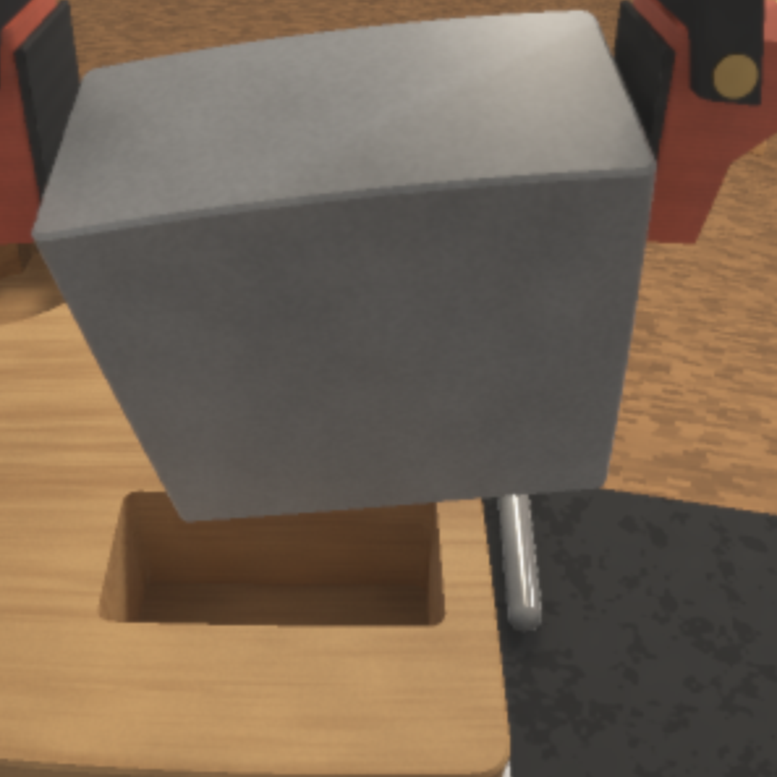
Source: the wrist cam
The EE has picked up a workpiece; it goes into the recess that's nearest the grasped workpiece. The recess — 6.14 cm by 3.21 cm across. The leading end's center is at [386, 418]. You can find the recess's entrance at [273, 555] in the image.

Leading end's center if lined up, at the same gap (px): [258, 374]
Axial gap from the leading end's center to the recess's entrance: 42.1 mm
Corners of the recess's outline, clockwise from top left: [124, 490], [435, 493], [446, 626], [95, 621]
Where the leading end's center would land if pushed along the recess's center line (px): [378, 599]
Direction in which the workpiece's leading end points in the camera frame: [0.13, 0.55, 0.83]
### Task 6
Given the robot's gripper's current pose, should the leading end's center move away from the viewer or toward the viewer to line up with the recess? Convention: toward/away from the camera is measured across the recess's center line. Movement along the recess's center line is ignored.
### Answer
Away
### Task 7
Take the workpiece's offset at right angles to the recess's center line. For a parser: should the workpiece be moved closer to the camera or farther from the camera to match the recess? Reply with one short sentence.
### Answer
It should be moved farther from the camera.
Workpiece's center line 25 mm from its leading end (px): [366, 299]
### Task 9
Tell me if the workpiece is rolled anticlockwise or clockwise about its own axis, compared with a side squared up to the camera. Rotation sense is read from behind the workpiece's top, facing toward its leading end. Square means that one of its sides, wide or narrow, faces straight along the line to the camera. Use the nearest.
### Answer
Clockwise
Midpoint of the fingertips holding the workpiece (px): [344, 195]
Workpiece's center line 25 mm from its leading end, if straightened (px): [392, 270]
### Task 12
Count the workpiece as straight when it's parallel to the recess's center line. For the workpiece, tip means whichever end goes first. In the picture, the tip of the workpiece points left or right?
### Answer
right
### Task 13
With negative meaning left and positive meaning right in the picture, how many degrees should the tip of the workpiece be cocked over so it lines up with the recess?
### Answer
-8°
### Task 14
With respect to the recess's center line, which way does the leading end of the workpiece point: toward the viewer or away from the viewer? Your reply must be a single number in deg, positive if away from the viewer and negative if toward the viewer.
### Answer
13
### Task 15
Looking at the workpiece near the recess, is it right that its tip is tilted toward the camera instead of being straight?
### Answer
No
